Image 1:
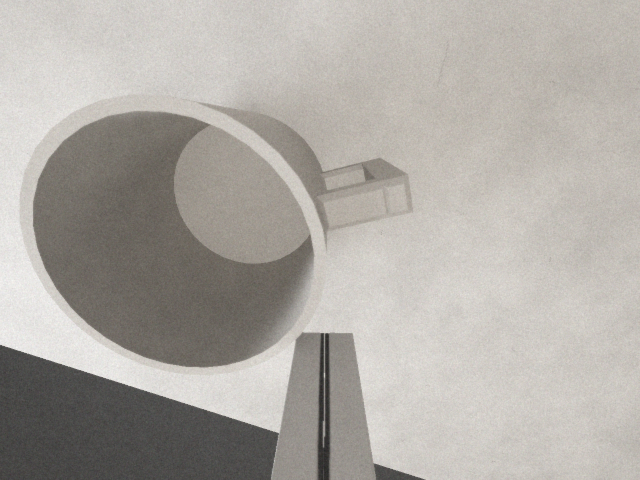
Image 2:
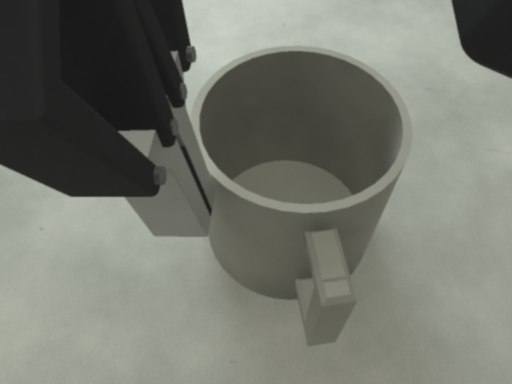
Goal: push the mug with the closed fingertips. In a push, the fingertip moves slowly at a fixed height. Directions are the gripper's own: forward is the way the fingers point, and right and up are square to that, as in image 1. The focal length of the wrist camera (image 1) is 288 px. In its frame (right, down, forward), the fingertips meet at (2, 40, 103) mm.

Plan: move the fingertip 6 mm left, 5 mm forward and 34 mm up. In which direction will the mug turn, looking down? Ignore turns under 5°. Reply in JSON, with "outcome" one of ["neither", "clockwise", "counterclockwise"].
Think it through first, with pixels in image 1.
The push goes from (324, 351) to (305, 266).
In image 1, it goes mostly up.
The center of mass is at (242, 210). Projected to the push's height, it's at (205, 247).
The push's line passes right of the center of mass.
Pushing up, right of the center of mass, turns it counterclockwise.
Answer: {"outcome": "counterclockwise"}

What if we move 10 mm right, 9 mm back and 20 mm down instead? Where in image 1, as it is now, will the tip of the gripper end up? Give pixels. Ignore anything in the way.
(350, 409)

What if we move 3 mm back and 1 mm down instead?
(324, 361)

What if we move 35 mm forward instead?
(325, 287)

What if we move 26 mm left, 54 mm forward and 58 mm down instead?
(283, 341)
